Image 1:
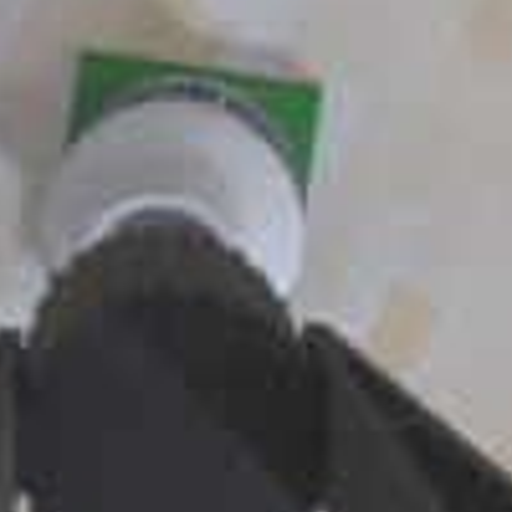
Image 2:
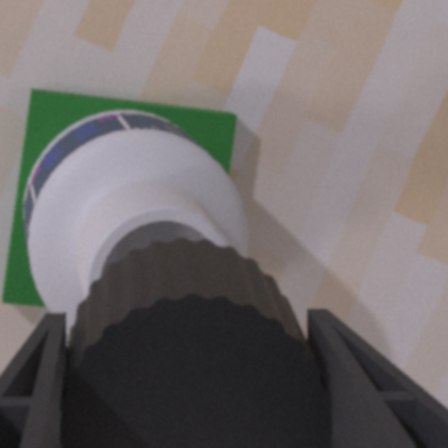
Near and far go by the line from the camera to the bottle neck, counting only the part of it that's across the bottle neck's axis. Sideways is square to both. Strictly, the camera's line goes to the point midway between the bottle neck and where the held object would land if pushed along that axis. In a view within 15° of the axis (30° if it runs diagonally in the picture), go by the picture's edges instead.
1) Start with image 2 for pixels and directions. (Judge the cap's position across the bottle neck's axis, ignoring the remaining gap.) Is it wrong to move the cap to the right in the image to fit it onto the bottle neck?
No
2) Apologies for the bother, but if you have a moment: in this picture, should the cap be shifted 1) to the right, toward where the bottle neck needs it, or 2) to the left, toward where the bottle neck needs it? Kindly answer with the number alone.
1
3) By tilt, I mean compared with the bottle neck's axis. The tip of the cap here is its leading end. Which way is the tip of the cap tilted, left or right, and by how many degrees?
Right, 7.6 degrees
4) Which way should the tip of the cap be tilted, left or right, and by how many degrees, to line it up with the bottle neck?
Left, 7.6 degrees
